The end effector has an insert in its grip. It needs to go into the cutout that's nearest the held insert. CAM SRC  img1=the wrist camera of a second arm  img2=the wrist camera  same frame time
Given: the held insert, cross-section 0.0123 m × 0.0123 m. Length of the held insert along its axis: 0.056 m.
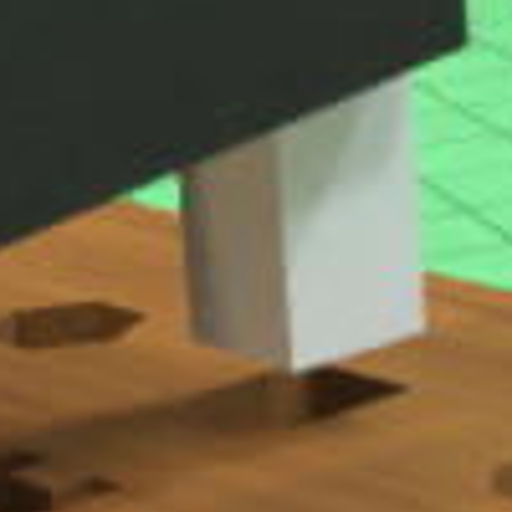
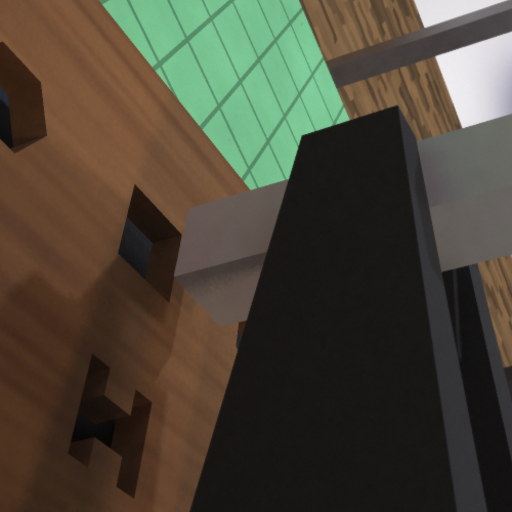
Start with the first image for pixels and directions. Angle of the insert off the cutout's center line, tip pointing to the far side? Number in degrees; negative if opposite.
0.3
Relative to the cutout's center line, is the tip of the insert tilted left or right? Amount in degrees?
right, 0.4°
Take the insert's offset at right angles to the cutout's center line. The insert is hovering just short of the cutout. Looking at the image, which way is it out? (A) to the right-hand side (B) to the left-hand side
A
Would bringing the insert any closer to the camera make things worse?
Yes
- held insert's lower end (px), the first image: (307, 336)
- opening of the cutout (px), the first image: (298, 393)
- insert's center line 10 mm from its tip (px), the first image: (297, 204)
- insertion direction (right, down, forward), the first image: [0.10, 0.90, 0.42]
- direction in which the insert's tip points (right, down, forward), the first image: [0.10, 0.90, 0.43]
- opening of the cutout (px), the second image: (151, 243)
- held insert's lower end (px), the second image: (204, 267)
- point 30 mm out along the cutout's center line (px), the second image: (343, 187)
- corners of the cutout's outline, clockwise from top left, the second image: (134, 183), (182, 234), (169, 303), (117, 253)
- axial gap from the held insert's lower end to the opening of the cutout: 6 mm
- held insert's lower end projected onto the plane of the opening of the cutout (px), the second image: (167, 277)
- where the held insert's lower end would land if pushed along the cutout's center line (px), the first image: (312, 415)
